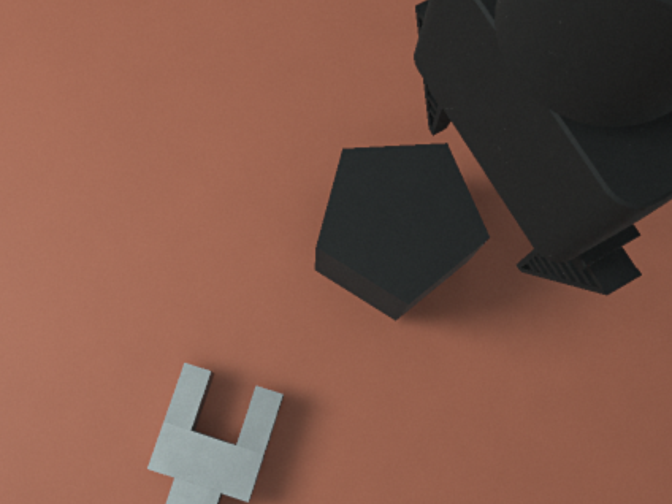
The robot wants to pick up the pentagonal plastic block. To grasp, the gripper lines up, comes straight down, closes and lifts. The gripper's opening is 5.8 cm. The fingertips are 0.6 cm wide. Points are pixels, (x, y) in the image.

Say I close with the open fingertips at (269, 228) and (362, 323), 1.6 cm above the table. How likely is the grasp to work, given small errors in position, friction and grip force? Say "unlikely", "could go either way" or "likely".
unlikely
